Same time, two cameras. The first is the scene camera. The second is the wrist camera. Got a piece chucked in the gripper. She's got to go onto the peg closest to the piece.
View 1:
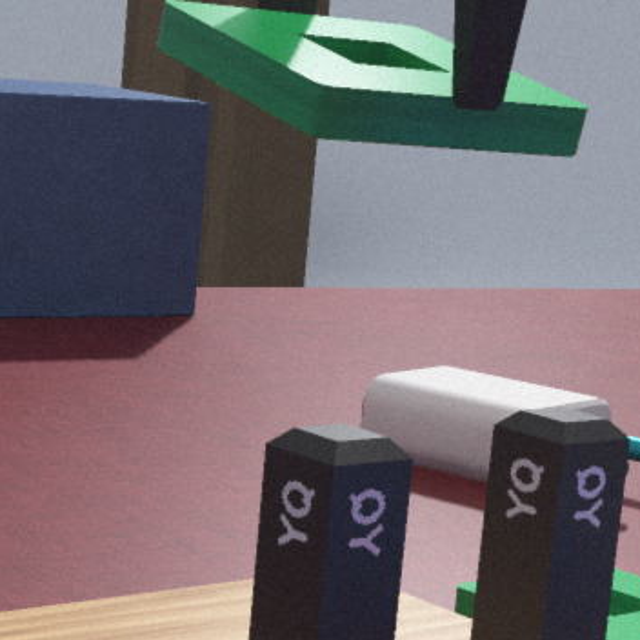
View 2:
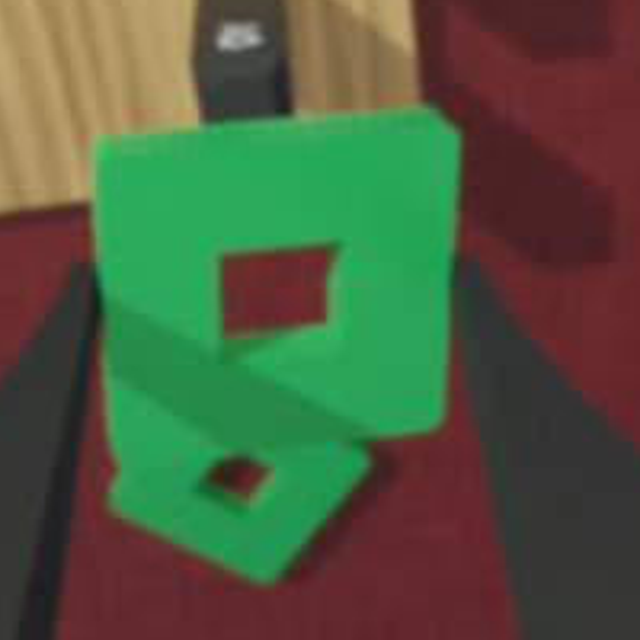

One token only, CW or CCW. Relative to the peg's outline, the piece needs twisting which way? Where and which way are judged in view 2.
CCW

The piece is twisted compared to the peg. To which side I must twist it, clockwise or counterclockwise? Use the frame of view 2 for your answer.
Counterclockwise

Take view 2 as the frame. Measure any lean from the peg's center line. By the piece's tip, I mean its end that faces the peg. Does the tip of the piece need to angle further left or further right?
Further right

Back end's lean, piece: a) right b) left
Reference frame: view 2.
a

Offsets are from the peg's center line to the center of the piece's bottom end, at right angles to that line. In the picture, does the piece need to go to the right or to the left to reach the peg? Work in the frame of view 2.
It needs to go to the left.

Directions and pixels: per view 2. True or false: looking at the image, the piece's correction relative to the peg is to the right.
False

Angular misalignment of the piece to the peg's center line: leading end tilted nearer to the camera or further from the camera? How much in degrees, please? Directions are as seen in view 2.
Further, 1 degree

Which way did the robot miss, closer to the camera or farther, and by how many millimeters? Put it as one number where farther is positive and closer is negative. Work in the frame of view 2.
+2.9 mm

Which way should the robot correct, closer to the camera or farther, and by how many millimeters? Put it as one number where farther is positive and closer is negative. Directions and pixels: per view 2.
-2.9 mm
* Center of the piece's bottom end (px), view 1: (361, 102)
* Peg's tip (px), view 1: (341, 432)
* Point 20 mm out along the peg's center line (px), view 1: (359, 241)
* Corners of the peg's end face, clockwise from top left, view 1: (294, 427), (344, 423), (388, 437), (337, 441)
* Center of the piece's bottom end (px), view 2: (270, 277)
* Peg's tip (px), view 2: (244, 106)
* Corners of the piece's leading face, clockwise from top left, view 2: (88, 134), (441, 104), (425, 400), (109, 440)
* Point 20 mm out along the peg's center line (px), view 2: (244, 183)
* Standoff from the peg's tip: 34.1 mm
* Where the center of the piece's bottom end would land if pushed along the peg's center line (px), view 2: (264, 129)
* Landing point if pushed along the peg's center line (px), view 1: (330, 437)
